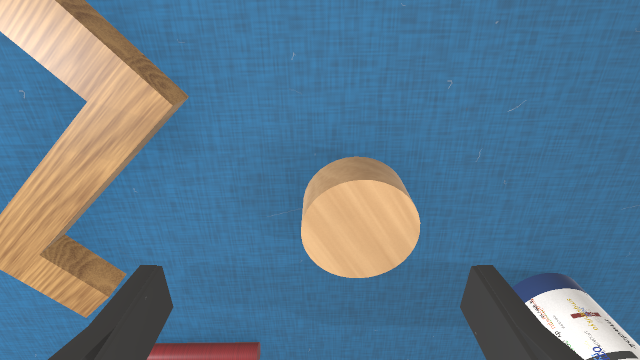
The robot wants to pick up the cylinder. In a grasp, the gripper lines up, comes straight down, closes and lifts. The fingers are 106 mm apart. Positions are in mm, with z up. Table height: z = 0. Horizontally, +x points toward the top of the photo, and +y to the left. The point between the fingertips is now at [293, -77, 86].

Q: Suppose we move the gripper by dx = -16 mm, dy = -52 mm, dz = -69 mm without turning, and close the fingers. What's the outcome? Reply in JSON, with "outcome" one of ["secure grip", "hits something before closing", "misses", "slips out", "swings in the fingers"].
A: {"outcome": "hits something before closing"}
